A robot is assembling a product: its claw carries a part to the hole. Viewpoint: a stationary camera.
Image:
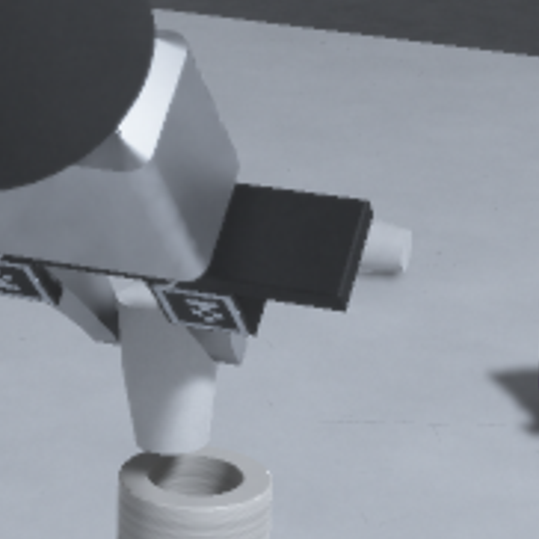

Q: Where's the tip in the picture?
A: (171, 441)
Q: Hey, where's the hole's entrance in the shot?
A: (195, 475)
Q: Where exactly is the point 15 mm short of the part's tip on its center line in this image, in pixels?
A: (169, 370)
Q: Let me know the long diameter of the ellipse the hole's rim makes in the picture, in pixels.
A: 97
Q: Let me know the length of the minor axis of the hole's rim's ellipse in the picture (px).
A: 40
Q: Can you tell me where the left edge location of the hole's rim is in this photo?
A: (146, 473)
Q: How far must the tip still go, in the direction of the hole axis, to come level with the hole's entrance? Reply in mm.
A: 6.6 mm
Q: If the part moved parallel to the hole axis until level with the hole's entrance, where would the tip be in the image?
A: (170, 471)
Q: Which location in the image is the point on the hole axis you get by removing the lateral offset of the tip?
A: (196, 445)
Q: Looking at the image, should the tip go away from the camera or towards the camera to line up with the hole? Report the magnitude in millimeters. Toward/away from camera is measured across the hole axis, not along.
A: 1.4 mm towards
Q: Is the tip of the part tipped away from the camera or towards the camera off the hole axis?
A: Towards
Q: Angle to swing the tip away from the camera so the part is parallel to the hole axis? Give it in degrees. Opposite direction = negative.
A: +3
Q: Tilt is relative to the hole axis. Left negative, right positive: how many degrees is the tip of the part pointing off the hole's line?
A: 4°
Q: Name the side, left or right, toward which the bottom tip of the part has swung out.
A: right
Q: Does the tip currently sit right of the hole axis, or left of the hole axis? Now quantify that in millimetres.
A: 5.0 mm left
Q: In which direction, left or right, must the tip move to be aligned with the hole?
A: Right
